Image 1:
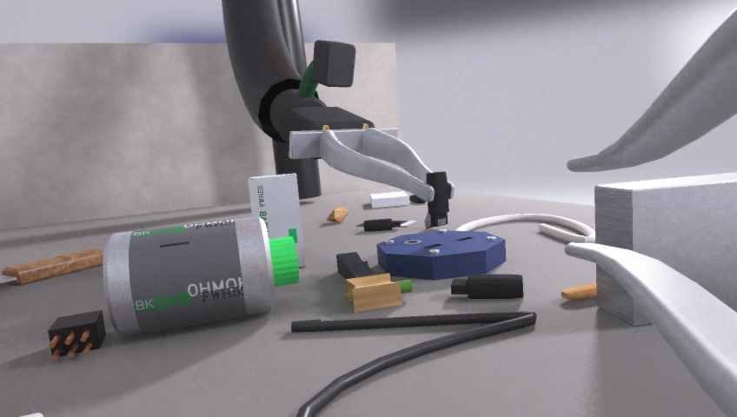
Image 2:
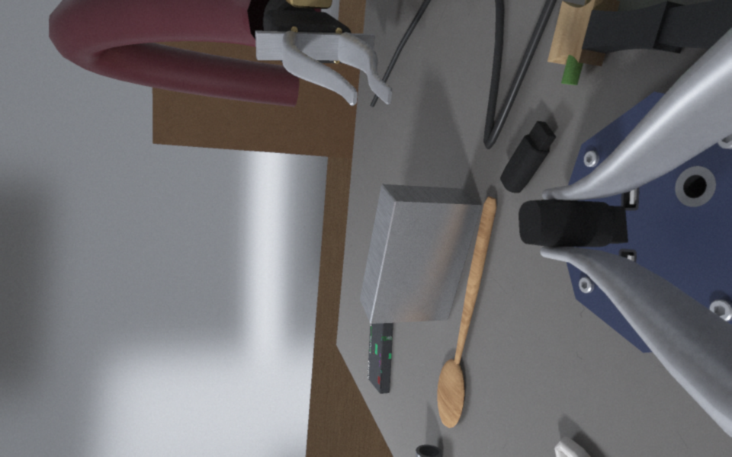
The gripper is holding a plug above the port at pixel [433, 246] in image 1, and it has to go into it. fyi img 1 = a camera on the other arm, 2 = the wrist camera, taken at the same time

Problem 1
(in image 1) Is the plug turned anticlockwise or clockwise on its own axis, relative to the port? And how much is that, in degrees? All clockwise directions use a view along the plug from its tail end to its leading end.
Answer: anticlockwise, 8°
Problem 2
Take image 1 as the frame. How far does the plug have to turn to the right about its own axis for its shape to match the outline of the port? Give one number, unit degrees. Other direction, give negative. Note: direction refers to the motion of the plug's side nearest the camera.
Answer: -8
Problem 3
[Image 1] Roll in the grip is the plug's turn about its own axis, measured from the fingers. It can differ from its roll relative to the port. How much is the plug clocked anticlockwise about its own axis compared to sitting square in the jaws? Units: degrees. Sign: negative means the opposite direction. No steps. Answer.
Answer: 8
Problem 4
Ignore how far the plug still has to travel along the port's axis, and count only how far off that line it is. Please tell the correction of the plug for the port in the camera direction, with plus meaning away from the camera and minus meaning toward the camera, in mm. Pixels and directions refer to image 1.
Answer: -11.6 mm
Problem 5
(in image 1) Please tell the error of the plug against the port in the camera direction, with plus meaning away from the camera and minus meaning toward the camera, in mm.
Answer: +11.6 mm
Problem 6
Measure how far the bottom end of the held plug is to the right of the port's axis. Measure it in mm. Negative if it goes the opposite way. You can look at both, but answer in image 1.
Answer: 4.5
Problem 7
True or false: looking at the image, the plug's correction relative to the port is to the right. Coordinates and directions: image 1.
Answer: False
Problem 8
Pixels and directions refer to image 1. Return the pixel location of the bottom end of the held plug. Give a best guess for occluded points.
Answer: [439, 225]
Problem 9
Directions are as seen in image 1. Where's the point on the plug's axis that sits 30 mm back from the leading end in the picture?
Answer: [436, 174]
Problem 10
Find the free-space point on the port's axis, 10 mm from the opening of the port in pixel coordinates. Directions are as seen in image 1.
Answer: [432, 228]
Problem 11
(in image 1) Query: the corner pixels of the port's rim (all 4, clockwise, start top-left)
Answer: [423, 247], [437, 244], [442, 244], [428, 248]
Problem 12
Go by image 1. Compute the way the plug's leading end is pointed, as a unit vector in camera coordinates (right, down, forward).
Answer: [0.08, 0.99, 0.13]
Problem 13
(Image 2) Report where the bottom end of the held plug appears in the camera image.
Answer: [621, 225]
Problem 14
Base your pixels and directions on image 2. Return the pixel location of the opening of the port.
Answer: [630, 190]
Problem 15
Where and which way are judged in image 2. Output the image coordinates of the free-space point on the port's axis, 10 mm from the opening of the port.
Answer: [604, 188]
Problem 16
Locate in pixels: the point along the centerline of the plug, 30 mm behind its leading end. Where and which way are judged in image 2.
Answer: [533, 222]
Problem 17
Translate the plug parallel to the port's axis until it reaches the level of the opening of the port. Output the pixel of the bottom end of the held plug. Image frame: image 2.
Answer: [647, 226]
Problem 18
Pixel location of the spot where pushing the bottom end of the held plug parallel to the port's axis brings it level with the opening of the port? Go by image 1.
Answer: [440, 241]
